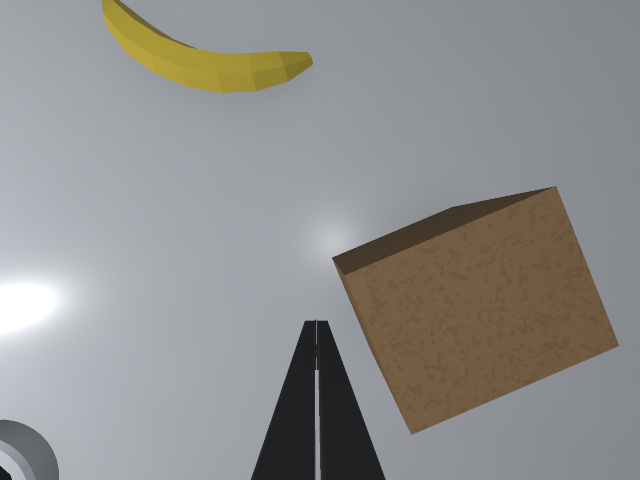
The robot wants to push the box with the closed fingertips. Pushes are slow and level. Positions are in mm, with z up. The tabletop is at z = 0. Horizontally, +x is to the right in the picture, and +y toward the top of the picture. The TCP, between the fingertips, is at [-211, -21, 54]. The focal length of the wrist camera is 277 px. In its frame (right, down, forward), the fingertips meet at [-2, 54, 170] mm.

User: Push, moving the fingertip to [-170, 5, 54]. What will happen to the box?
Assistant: It slides, and turns clockwise by about 10° (seen from above).

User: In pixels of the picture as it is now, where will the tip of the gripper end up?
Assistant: [383, 285]

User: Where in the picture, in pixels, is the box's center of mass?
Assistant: [437, 290]

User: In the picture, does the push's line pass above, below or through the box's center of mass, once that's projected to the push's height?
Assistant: Above it
